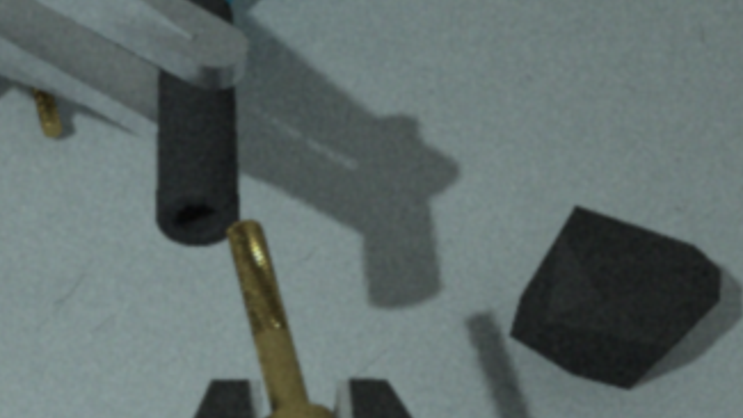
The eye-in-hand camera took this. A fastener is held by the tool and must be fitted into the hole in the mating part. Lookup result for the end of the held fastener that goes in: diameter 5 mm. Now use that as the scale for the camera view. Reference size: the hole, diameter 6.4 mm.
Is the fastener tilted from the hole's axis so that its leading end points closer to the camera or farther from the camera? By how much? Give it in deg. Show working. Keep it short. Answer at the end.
If it were straight, the fastener would be seen about 49° from end-on
It's seen about 51° from end-on
Its tail end leans 51 - 49 = 2° farther from the camera, so its leading end points closer to the camera
=> closer, 2°
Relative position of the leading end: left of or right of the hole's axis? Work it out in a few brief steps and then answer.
Leading end at x=244, y=230, hole at x=198, y=221
Gap along the axis ≈ 11.4 mm
Pushed straight in, it lands at x=242, y=168
Its miss has a component of 45.3 px right
Scale that way ≈ 6.98 px/mm
Offset = 45.3 / 6.98 = 6.5 mm
=> right
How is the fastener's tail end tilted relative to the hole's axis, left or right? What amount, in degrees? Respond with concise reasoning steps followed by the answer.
Leading end at x=244, y=230
20 mm back along its center line: x=276, y=352
If it were straight, that would be at x=249, y=353
The difference has a component of 27.0 px right
At about 8.07 px/mm, that's 27.0 / 8.07 = 3.3 mm
Its tail end leans asin(3.3 / 20) = 9° that way, so its leading end points left
=> right, 9°
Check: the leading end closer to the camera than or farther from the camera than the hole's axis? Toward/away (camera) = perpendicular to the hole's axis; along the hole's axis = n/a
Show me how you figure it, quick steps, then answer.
Leading end at x=244, y=230, hole at x=198, y=221
Gap along the axis ≈ 11.4 mm
Pushed straight in, it lands at x=242, y=168
Its miss has a component of 51.7 px closer to the camera
Scale that way ≈ 4.78 px/mm
Offset = 51.7 / 4.78 = 10.8 mm
=> closer
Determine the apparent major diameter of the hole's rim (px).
43 px
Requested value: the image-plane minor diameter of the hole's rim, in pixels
29 px
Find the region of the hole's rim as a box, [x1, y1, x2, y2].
[176, 206, 219, 235]
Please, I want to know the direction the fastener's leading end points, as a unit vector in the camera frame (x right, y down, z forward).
[-0.19, -0.81, 0.55]
